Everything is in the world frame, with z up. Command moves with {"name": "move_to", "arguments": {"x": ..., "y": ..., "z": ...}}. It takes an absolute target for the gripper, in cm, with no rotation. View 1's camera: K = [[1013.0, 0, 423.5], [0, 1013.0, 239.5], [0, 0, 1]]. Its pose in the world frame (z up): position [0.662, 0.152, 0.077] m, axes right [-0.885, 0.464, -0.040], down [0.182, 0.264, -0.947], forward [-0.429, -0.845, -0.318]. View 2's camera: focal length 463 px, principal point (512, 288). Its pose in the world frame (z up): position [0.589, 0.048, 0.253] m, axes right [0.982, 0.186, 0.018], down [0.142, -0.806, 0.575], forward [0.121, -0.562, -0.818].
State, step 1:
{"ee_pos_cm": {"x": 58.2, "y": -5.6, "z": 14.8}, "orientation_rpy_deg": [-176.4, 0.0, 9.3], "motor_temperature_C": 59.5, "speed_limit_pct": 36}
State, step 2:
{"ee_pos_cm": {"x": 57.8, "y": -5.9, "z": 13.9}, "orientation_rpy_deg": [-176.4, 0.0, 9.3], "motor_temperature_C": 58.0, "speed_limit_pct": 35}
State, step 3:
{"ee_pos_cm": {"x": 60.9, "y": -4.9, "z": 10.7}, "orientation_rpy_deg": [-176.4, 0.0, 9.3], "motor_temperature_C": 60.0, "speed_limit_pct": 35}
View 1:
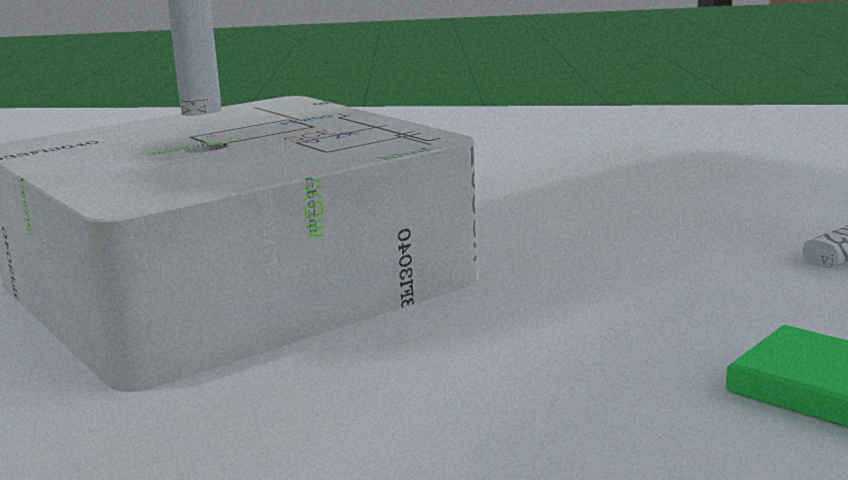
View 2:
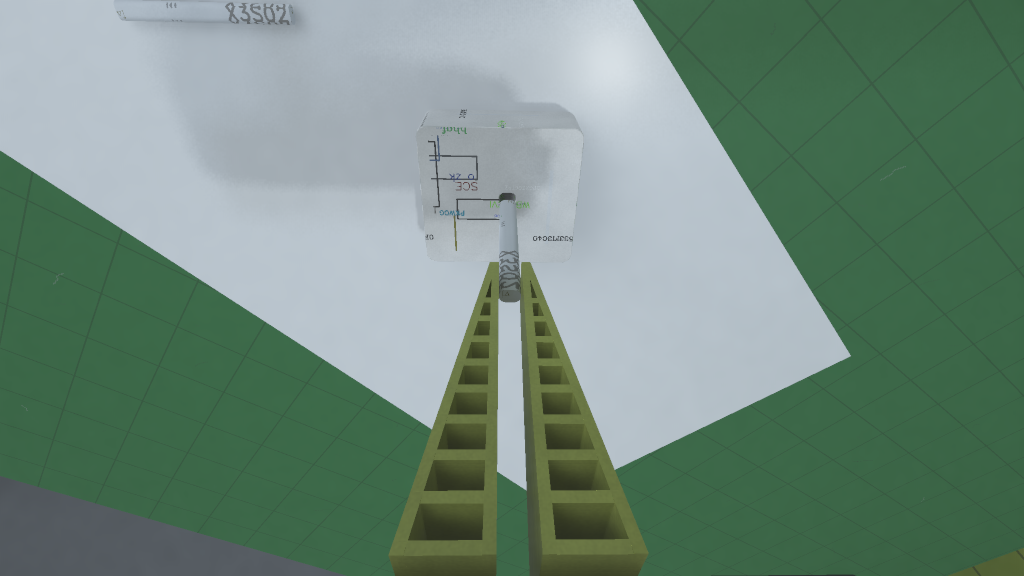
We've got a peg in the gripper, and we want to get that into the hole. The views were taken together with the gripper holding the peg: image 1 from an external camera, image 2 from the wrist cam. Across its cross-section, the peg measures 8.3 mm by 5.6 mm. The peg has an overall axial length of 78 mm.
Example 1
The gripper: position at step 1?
{"x": 58.2, "y": -5.6, "z": 14.8}
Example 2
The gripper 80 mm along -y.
{"name": "move_to", "arguments": {"x": 60.9, "y": -12.9, "z": 10.7}}
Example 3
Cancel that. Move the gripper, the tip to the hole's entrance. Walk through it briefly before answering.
Now at {"x": 60.9, "y": -4.9, "z": 10.7}
Move by {"x": 0.0, "y": 0.0, "z": -0.7}
x: 60.9 + 0.0 = 60.9
y: -4.9 + 0.0 = -4.9
z: 10.7 - 0.7 = 10.0
Answer: {"name": "move_to", "arguments": {"x": 60.9, "y": -4.9, "z": 10.0}}
